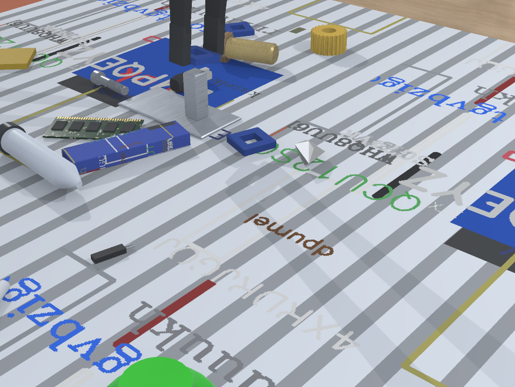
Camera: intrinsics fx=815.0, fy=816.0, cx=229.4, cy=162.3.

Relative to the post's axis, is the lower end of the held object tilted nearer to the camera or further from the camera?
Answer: Nearer
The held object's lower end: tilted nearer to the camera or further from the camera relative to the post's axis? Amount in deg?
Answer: 5° nearer
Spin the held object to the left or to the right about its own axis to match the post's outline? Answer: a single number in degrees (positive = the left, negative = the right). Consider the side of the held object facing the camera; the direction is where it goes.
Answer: 0
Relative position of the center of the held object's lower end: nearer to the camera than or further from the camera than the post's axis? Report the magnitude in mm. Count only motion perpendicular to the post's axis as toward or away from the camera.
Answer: 1 mm nearer
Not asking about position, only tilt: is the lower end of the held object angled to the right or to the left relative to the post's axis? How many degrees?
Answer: 9° left
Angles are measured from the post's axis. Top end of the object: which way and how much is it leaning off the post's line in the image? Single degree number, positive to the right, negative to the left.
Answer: 9°
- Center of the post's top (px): (194, 71)
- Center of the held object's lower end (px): (195, 58)
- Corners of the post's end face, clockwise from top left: (184, 71), (194, 67), (204, 71), (194, 75)
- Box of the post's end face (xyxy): [184, 67, 204, 75]
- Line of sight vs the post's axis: 68°
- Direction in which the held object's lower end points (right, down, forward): [-0.12, 0.91, 0.39]
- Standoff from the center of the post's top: 11 mm
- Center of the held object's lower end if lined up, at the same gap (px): (194, 58)
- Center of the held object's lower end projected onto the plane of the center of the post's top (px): (195, 71)
